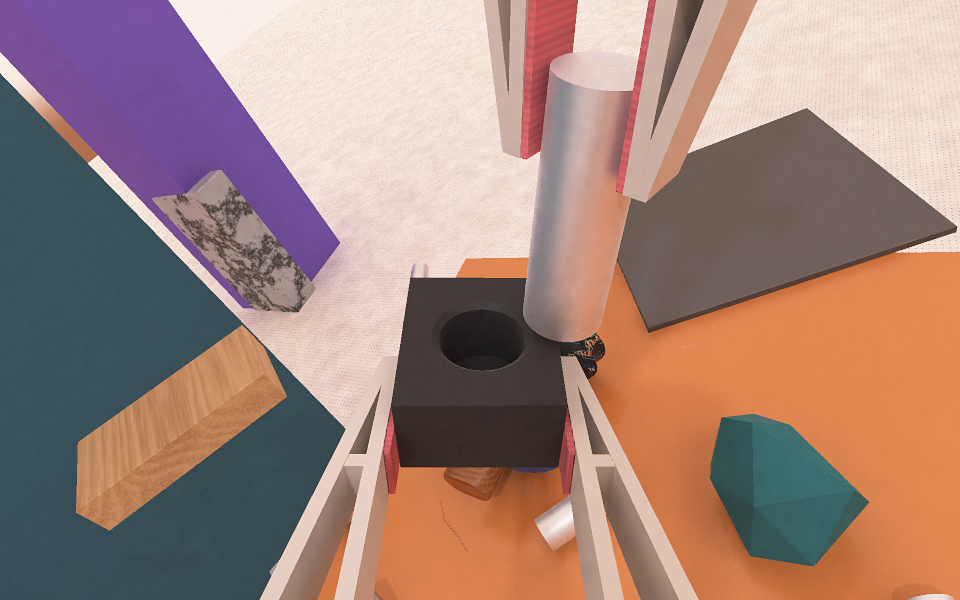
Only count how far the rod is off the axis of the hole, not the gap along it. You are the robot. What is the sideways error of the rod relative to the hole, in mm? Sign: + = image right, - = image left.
+13.2 mm

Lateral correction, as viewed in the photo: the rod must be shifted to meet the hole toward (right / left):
Left

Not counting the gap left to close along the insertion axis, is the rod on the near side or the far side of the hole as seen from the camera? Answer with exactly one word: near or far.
far

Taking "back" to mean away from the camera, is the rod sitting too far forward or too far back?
too far back

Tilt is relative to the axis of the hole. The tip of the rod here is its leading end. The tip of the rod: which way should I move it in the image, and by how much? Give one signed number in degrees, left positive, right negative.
-2°
